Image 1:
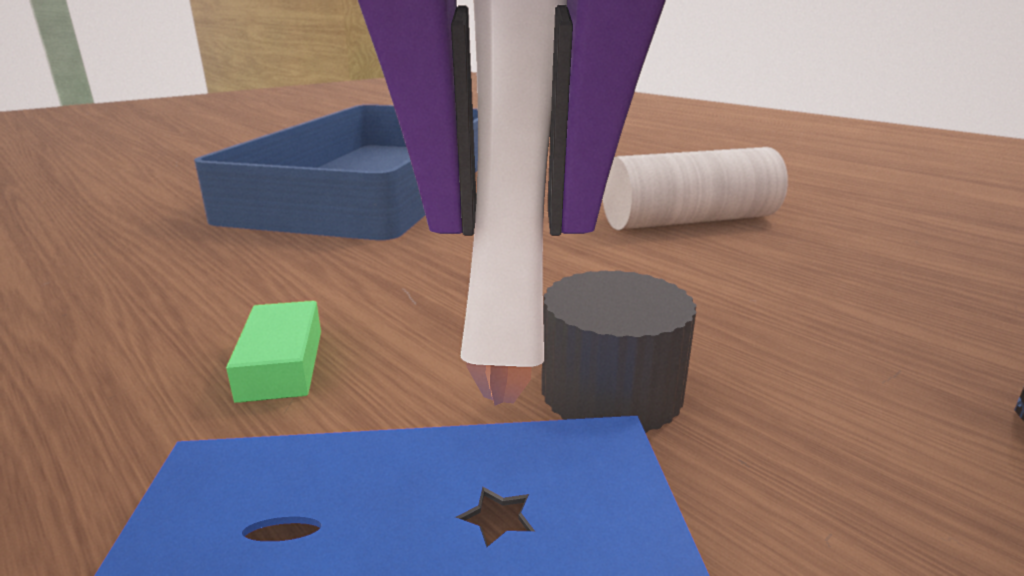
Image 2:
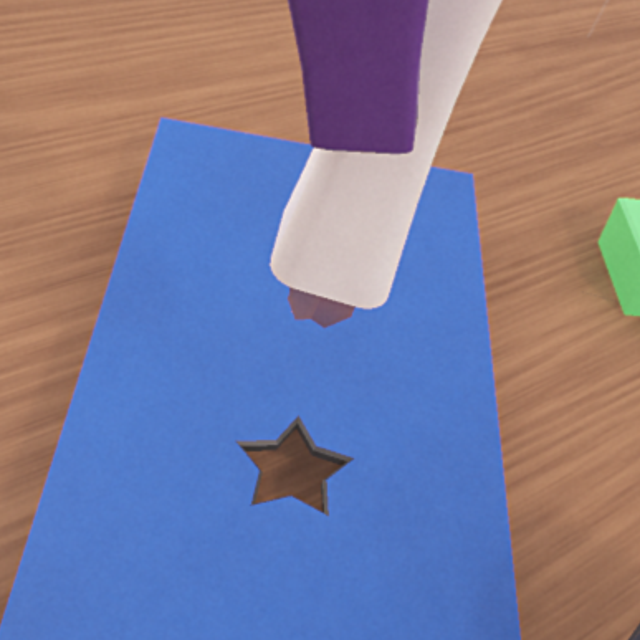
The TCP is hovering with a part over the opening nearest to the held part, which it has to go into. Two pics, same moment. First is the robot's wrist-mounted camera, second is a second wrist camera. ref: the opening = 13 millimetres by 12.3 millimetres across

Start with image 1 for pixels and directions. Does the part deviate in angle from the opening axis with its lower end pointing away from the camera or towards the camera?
towards

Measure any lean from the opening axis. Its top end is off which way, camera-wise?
Away from the camera.

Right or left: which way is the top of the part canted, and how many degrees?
Right, 3 degrees

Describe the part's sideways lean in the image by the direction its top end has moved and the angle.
Right, 3°

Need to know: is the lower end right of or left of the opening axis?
right

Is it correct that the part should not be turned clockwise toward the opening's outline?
Yes

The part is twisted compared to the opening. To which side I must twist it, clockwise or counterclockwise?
Counterclockwise

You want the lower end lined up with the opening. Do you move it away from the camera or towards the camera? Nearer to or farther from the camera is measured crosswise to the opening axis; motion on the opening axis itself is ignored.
away
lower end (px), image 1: (500,397)
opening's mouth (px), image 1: (497,514)
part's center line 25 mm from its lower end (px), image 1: (508,244)
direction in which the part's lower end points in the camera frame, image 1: [-0.05, 0.94, 0.34]
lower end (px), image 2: (313,309)
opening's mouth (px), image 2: (294,466)
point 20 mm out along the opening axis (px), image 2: (324,352)
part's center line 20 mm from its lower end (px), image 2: (368,166)
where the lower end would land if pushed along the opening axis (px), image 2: (273,466)
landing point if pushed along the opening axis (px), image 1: (501,524)

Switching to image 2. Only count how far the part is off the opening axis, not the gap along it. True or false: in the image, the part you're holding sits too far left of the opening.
True

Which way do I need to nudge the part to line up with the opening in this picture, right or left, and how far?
Right, 2 mm
